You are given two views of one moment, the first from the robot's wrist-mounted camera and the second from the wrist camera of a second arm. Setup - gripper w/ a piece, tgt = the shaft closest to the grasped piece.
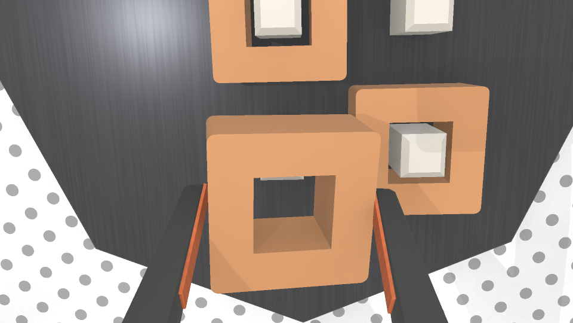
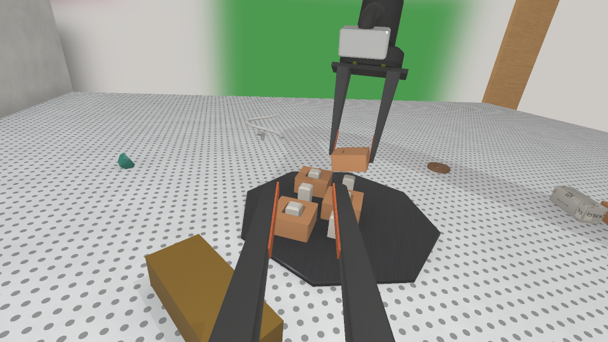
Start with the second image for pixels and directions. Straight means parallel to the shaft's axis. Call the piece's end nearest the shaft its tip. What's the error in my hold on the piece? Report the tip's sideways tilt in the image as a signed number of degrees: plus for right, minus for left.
10°

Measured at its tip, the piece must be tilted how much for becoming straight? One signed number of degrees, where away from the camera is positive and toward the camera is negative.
+6°

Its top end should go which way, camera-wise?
Toward the camera.

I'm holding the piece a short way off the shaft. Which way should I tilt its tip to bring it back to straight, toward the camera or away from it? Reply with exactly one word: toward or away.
away

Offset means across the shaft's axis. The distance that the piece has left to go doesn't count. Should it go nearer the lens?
Yes

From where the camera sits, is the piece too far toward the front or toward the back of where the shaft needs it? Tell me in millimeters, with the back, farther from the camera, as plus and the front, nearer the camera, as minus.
+5 mm
